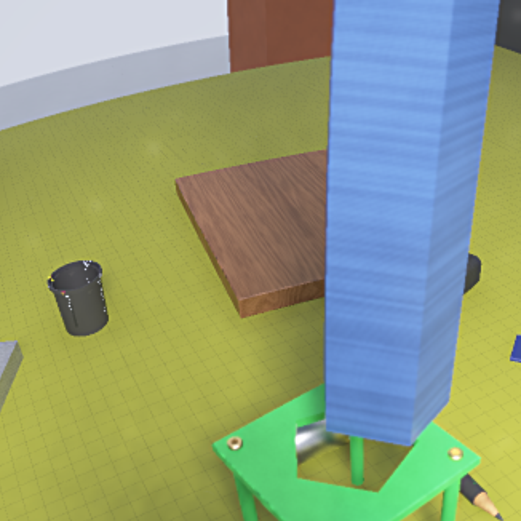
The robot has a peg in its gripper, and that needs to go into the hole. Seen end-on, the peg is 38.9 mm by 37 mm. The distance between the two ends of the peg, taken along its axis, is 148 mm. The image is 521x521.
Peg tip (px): (381, 403)
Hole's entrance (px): (351, 444)
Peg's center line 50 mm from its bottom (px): (390, 248)
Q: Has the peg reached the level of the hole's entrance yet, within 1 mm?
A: No
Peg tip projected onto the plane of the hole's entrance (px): (380, 434)
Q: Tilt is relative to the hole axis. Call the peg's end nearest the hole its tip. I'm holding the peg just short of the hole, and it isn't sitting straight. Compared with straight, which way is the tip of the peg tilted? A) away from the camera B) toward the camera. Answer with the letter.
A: B
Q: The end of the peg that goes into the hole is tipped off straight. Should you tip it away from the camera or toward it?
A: away
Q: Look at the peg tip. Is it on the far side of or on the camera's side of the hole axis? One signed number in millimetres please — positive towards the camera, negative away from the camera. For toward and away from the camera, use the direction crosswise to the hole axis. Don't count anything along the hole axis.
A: -4.1
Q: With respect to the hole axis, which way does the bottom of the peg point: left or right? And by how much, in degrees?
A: Left, 2°
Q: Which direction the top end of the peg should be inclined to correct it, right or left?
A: It should be inclined to the left.
